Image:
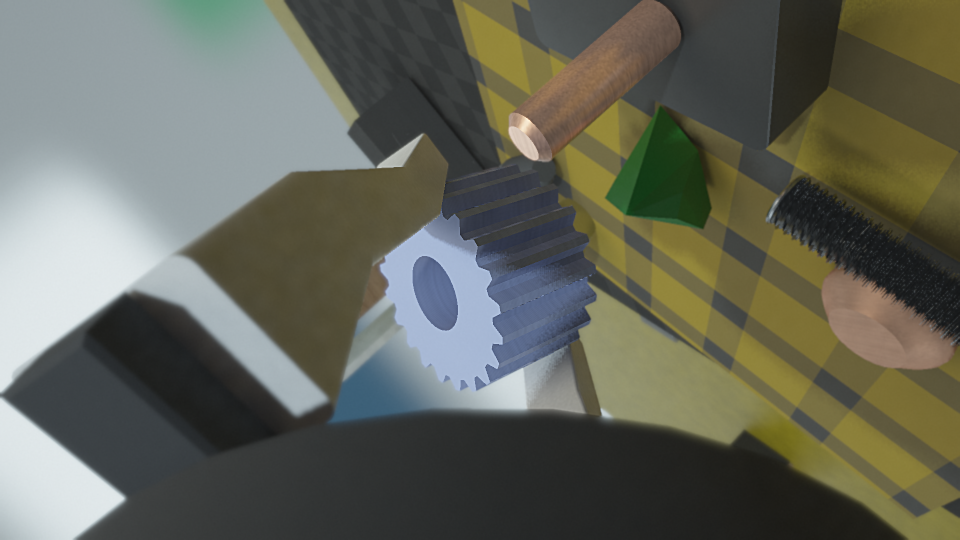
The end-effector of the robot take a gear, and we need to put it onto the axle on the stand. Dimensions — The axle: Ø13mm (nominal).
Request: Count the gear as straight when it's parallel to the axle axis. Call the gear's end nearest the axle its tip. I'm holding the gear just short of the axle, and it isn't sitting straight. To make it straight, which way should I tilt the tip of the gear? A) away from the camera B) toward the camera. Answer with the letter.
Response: B

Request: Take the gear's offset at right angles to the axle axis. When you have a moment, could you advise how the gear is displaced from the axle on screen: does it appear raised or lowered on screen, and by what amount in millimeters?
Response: Lowered, 18 mm

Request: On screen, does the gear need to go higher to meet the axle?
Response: Yes

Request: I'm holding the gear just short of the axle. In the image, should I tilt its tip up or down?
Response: Up
